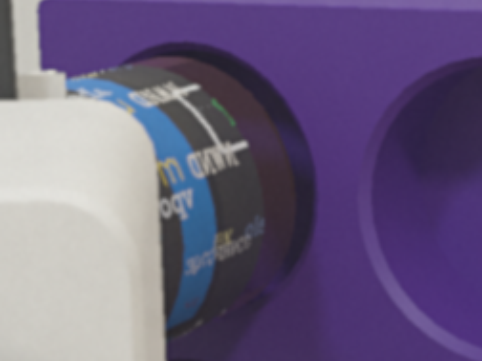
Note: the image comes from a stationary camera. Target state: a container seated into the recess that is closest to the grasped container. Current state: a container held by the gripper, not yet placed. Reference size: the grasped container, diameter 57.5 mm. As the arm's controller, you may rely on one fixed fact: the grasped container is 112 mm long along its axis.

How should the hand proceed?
It's lined up and straight, so guide it straight in.
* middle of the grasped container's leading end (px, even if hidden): (184, 186)
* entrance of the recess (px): (192, 182)
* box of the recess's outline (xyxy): [85, 51, 309, 312]
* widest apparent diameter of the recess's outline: 267 px
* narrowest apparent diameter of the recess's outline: 218 px
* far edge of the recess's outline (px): (94, 218)
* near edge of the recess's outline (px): (299, 144)
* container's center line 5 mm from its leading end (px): (172, 190)
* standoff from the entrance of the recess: 3.5 mm
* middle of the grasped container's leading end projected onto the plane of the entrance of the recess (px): (193, 183)
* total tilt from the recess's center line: 0°
